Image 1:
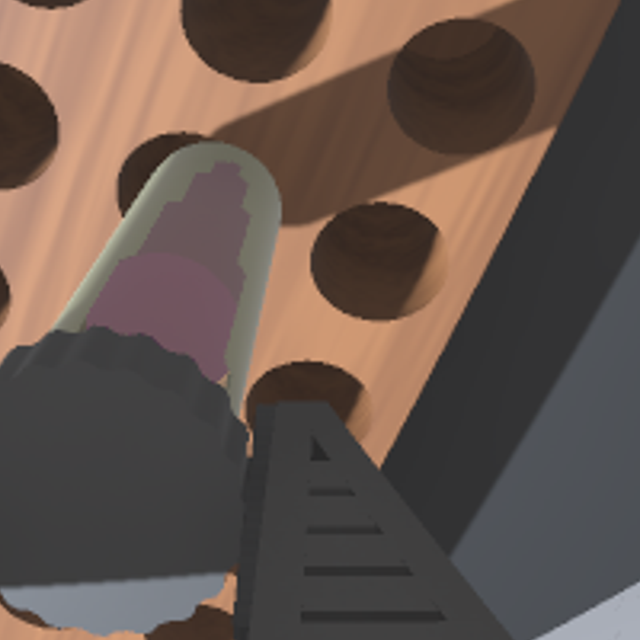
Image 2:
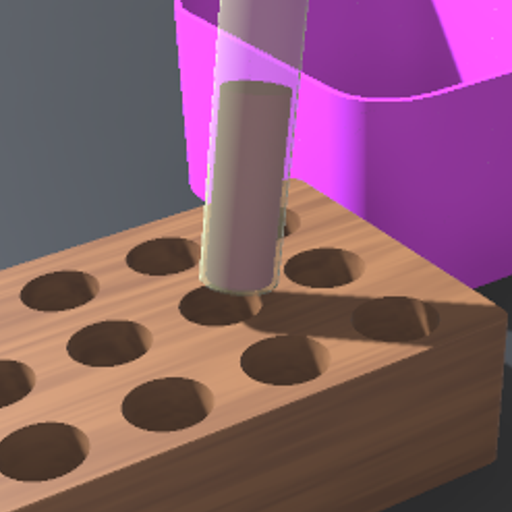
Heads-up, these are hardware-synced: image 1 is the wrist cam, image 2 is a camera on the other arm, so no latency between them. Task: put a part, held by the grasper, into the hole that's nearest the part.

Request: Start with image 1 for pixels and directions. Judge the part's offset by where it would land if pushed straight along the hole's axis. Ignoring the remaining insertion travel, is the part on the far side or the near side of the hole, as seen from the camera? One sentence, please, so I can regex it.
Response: It is on the near side.

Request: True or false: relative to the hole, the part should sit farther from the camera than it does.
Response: True

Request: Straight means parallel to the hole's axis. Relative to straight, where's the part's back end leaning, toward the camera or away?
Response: It's leaning toward the camera.

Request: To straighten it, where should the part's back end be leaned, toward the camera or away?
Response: It should be leaned away from the camera.

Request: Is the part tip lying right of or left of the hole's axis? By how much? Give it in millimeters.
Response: 4.7 mm right

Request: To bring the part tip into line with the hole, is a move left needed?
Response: Yes

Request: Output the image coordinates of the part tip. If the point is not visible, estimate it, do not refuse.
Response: [213, 207]

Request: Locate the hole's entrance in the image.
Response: [186, 196]

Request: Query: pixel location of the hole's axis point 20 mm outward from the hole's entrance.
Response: [169, 258]

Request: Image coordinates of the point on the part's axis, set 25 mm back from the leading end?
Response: [193, 255]

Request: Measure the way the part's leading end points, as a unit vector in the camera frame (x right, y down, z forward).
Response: [0.00, -0.20, 0.98]

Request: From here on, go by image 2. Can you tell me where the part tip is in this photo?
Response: [238, 283]

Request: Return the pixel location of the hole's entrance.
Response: [220, 304]

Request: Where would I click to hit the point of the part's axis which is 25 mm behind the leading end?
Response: [246, 194]

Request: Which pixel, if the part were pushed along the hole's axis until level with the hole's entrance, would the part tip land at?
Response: [240, 306]

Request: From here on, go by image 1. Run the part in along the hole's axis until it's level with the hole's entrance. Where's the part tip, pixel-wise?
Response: [218, 186]
